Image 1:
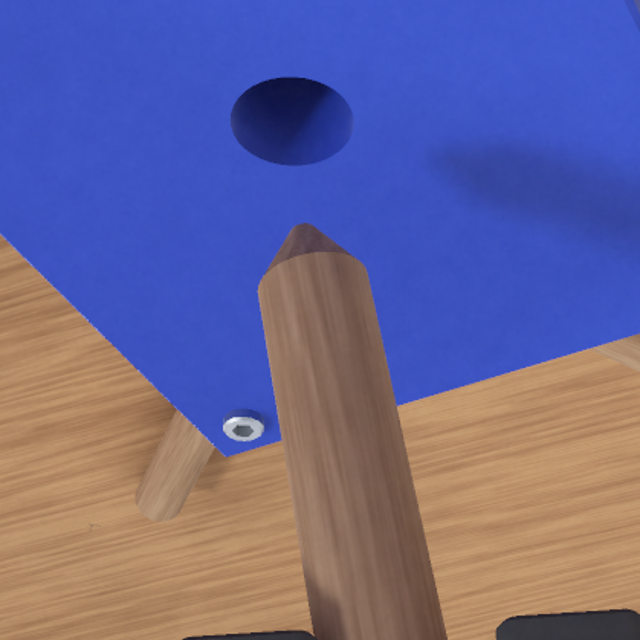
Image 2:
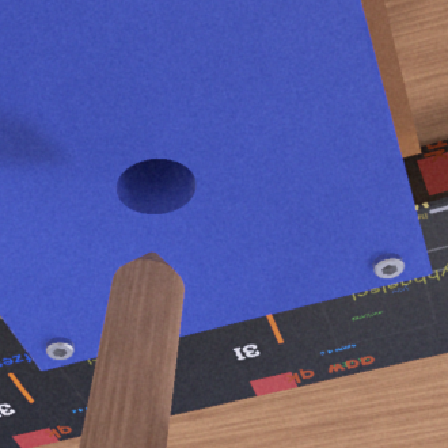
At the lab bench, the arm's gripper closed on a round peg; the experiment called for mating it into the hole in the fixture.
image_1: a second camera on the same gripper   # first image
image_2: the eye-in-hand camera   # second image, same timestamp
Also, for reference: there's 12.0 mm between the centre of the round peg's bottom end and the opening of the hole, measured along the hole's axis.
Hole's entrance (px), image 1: (292, 122)
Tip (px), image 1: (302, 230)
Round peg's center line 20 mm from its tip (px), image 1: (346, 461)
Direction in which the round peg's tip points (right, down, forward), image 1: [-0.20, -0.77, 0.61]
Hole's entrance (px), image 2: (156, 187)
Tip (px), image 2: (152, 258)
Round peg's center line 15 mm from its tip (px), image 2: (138, 350)
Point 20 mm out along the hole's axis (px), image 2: (167, 313)
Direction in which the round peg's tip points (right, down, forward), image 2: [0.15, -0.57, 0.81]
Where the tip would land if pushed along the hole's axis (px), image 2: (146, 186)
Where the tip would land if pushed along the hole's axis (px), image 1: (307, 123)
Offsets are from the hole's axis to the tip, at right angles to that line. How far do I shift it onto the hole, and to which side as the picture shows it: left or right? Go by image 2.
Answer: 1.2 mm to the right
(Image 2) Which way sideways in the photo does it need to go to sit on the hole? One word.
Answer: right
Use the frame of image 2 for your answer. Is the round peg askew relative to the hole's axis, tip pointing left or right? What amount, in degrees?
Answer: 9 degrees right
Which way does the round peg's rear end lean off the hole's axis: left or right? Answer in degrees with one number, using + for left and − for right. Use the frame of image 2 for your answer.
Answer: 9
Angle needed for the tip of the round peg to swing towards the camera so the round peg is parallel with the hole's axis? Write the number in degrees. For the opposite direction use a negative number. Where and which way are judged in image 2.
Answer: 9
